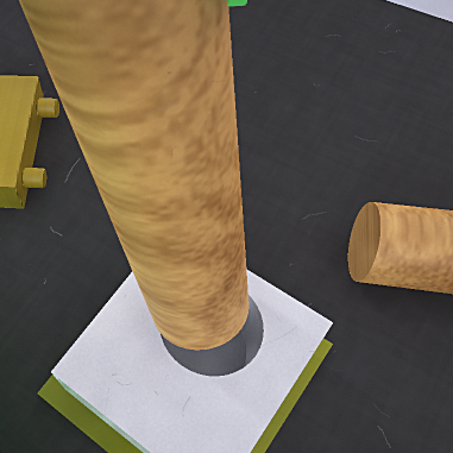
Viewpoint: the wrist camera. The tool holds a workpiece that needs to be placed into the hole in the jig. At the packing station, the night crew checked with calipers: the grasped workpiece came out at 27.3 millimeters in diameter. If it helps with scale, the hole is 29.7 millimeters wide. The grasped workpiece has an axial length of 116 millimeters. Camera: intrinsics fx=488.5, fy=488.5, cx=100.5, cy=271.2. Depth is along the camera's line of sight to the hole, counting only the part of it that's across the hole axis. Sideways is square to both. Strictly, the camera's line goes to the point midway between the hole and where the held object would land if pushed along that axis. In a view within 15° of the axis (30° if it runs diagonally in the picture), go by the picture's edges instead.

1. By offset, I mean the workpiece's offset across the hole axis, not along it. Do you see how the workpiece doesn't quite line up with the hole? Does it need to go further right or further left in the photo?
It needs to go further right.

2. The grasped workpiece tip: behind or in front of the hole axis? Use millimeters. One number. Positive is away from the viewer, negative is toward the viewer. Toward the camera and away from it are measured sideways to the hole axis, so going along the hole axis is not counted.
3

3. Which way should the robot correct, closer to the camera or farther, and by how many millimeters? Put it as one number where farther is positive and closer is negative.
-3 mm

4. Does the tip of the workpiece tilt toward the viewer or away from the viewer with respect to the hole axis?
toward

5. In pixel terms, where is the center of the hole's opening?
[210, 325]

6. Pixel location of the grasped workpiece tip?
[199, 305]

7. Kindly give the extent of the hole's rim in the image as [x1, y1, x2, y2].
[159, 277, 263, 376]

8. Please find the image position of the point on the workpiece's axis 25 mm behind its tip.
[187, 256]

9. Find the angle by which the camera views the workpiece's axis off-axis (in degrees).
29

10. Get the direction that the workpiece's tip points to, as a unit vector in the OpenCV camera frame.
[0.28, 0.53, 0.80]

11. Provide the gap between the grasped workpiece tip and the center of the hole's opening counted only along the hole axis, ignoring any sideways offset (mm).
5

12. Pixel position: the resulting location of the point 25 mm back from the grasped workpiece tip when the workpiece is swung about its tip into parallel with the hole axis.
[209, 270]

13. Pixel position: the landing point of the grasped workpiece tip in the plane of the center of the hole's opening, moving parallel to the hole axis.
[197, 310]

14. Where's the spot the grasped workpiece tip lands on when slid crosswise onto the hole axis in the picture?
[212, 320]

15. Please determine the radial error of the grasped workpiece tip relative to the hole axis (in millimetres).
6
